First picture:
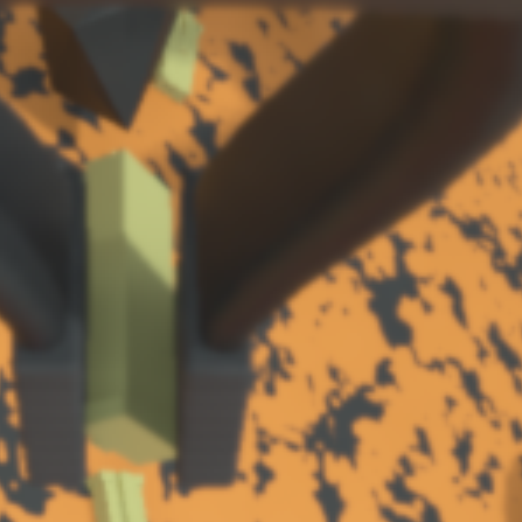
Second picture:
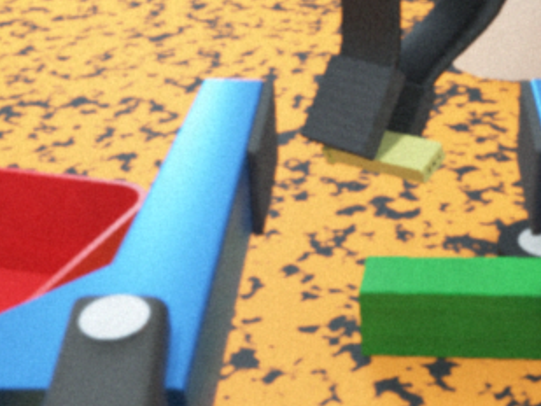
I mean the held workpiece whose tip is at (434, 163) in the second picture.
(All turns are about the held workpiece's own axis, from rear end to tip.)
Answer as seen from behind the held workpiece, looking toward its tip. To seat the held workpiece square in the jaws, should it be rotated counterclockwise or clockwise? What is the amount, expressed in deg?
Clockwise, 31 degrees
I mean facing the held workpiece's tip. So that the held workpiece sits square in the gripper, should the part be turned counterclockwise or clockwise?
Counterclockwise
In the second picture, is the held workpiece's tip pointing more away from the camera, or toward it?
Toward
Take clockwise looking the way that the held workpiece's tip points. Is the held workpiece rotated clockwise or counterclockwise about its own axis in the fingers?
Counterclockwise
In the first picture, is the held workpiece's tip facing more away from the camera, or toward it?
Away
